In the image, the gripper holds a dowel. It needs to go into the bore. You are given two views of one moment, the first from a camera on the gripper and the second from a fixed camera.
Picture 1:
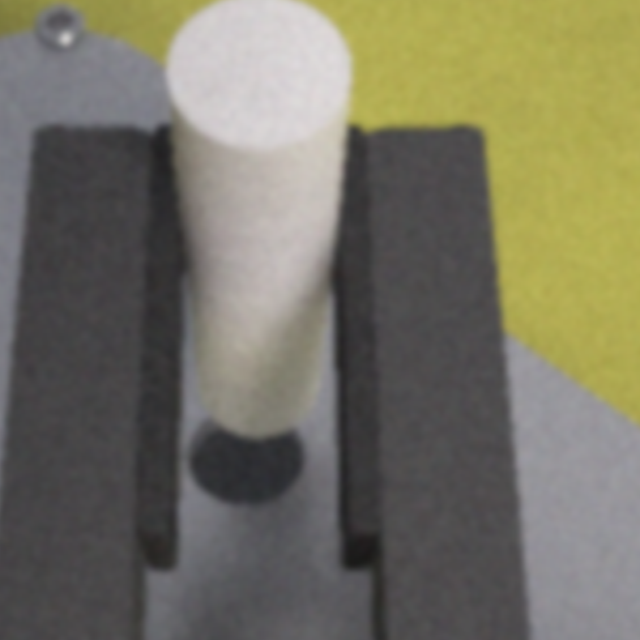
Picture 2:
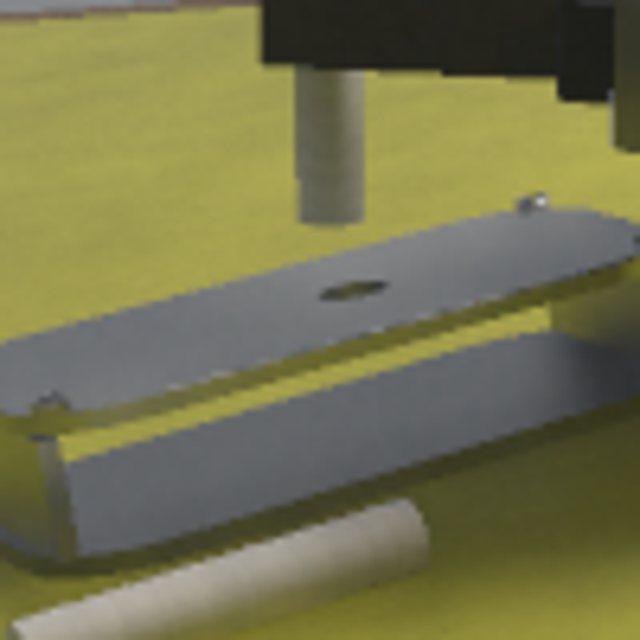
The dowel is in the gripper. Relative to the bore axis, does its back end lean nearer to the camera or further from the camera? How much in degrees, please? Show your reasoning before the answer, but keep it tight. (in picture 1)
If it were straight, the dowel would be seen about 28° from end-on
It's seen about 19° from end-on
Its back end leans 28 - 19 = 9° nearer to the camera, so its tip points further from the camera
So: nearer, 9°
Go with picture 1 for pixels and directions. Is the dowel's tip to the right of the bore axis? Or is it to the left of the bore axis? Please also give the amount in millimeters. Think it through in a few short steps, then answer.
Tip at [258, 382], bore at [245, 454]
Gap along the axis ≈ 11.2 mm
Pushed straight in, it lands at [266, 434]
Its miss has a component of 23.8 px to the right
Scale that way ≈ 10.87 px/mm
Offset = 23.8 / 10.87 = 2.2 mm
So: right, 2.2 mm
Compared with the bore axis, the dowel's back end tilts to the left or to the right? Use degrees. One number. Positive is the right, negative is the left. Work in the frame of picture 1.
2
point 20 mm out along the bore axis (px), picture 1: [228, 358]
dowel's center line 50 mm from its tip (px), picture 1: [258, 116]
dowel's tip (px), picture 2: [331, 219]
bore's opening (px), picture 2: [352, 290]
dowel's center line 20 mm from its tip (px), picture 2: [329, 93]
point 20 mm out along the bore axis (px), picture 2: [330, 166]
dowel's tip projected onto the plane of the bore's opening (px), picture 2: [343, 288]
